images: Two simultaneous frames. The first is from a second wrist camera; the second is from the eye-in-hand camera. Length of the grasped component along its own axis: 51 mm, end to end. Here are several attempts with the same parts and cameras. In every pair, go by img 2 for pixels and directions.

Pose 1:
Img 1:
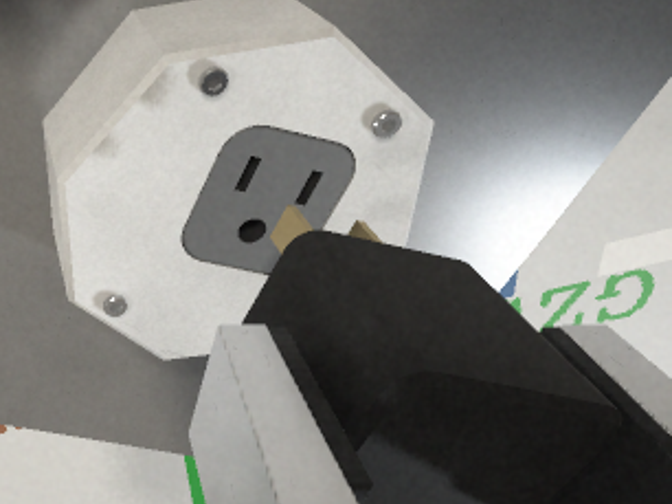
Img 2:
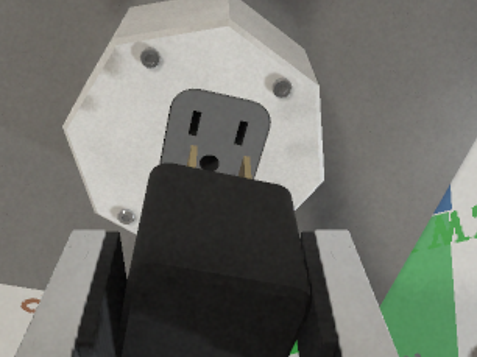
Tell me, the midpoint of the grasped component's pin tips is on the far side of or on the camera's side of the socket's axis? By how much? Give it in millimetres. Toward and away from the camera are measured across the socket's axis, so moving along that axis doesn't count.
Camera's side, 0.1 mm
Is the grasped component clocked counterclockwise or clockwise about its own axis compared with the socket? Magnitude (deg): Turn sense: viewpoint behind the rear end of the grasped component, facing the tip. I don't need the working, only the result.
0°
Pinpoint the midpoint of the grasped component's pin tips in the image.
x=213, y=179
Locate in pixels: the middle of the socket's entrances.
x=213, y=145

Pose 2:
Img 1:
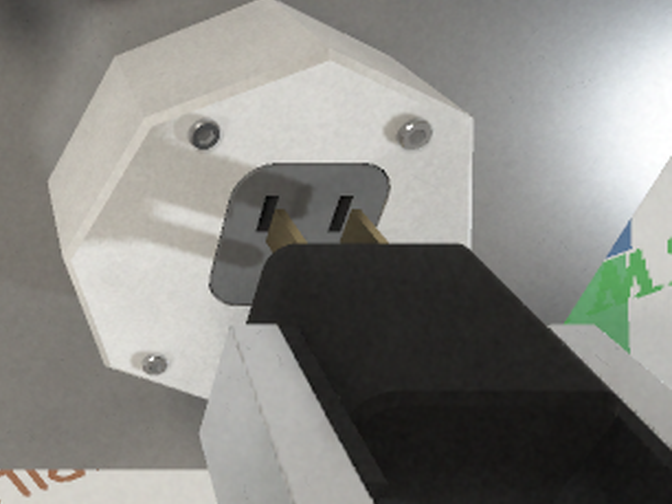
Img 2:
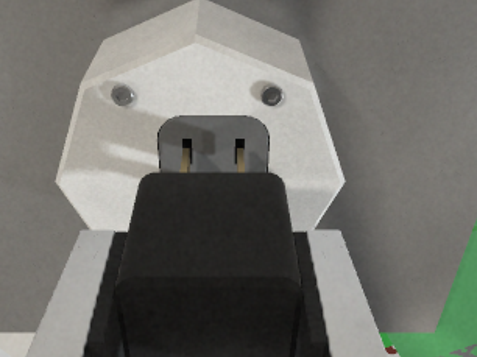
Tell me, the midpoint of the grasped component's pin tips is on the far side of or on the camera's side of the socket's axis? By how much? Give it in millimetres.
0.0 mm
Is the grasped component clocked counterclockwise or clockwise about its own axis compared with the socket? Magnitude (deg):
0°
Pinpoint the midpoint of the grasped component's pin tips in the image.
x=213, y=177
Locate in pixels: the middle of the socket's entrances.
x=213, y=169
